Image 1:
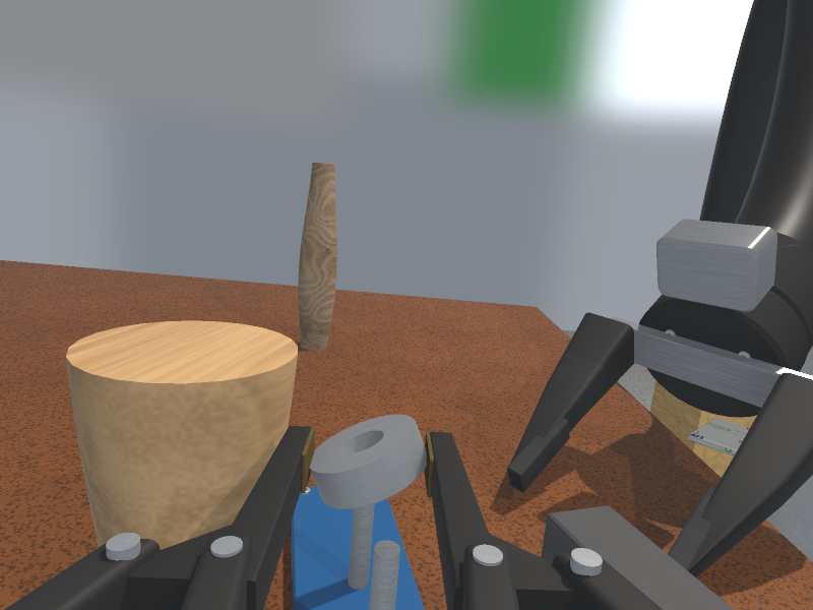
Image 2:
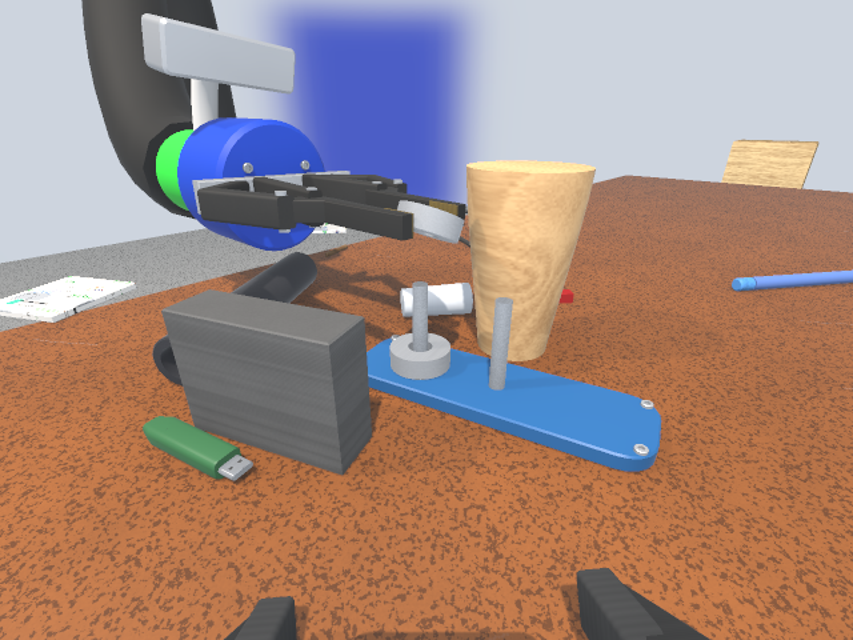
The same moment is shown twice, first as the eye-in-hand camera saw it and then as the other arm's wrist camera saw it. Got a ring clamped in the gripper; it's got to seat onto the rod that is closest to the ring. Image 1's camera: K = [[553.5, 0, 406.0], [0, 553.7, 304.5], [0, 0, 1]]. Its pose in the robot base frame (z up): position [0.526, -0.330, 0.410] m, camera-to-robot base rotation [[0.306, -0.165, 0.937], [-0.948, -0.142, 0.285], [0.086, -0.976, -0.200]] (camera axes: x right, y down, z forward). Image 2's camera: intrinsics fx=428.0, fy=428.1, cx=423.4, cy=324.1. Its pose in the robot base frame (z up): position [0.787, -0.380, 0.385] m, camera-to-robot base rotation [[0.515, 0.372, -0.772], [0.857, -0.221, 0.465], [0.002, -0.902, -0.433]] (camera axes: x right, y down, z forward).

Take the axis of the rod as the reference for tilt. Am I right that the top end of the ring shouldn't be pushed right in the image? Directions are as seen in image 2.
Yes
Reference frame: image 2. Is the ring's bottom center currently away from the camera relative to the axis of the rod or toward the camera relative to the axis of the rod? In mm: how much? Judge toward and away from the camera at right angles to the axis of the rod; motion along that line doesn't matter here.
Away, 4 mm
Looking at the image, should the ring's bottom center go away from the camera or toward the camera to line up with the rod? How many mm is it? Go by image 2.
Toward, 4 mm
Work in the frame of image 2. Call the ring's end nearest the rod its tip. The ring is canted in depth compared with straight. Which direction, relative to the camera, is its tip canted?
Toward the camera
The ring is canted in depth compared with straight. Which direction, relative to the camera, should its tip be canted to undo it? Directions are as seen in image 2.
Away from the camera
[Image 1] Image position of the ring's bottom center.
(375, 475)
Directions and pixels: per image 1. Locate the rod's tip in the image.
(387, 548)
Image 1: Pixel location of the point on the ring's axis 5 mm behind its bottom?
(368, 457)
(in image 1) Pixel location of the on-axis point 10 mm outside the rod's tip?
(390, 512)
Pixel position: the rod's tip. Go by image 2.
(420, 284)
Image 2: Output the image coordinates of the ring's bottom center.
(425, 233)
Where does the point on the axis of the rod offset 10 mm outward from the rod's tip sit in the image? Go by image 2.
(420, 260)
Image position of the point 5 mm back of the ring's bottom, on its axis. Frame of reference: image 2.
(429, 221)
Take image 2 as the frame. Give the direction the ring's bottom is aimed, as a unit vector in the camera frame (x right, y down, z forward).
[-0.29, 0.95, 0.14]
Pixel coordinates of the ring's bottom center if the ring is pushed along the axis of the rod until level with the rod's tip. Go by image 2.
(425, 280)
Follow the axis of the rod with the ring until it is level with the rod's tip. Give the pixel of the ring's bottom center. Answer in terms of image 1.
(369, 549)
